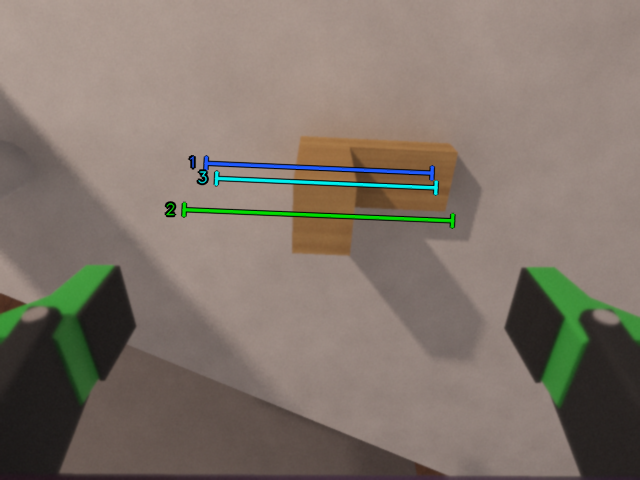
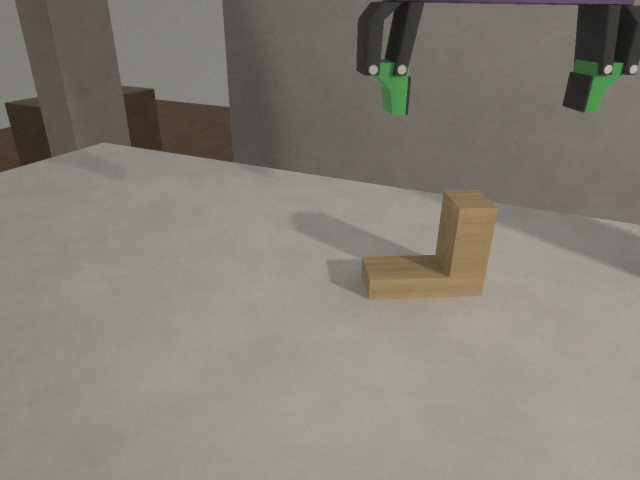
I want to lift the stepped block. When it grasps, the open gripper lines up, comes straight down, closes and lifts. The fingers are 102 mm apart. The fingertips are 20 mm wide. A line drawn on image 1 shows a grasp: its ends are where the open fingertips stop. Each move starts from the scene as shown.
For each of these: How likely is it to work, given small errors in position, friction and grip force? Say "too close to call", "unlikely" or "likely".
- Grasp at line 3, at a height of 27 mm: likely
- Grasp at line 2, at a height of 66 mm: unlikely
